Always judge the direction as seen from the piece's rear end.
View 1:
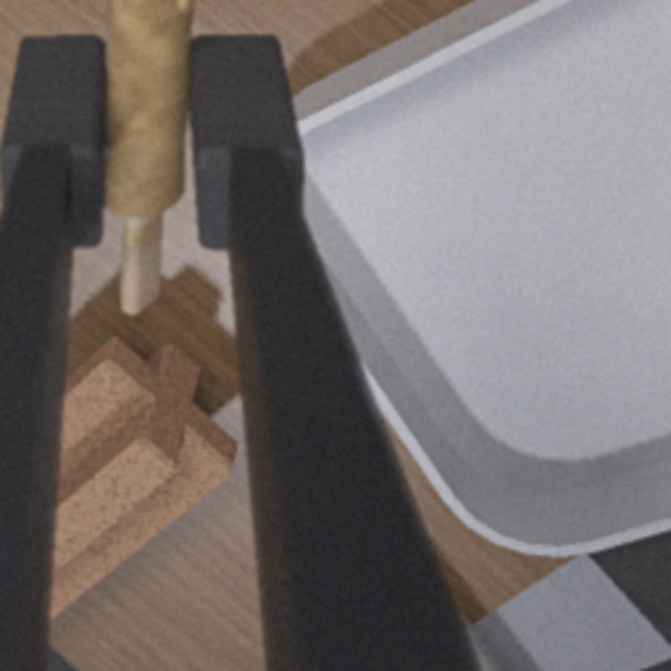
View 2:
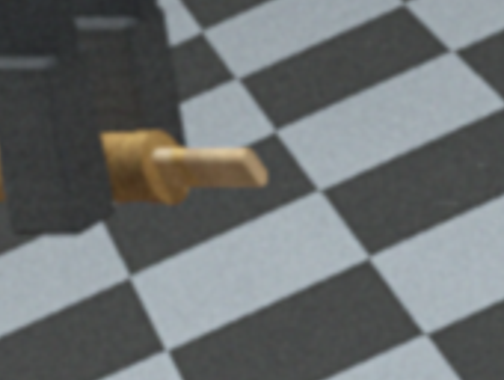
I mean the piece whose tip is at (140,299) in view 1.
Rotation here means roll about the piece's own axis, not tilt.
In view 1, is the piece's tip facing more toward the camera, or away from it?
away

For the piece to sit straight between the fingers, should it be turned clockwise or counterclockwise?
counterclockwise

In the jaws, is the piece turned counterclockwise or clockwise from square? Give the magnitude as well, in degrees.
32° clockwise
